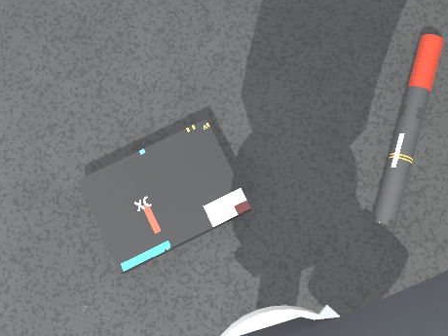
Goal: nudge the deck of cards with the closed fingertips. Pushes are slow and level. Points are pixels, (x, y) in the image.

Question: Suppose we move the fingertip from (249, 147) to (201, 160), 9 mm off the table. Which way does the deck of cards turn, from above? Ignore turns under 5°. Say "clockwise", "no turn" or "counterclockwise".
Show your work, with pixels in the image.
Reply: In the image, it goes mostly left.
The center of mass is at (165, 196).
The push's line passes above the center of mass.
Pushing left, above the center of mass, turns it counterclockwise.
Answer: counterclockwise
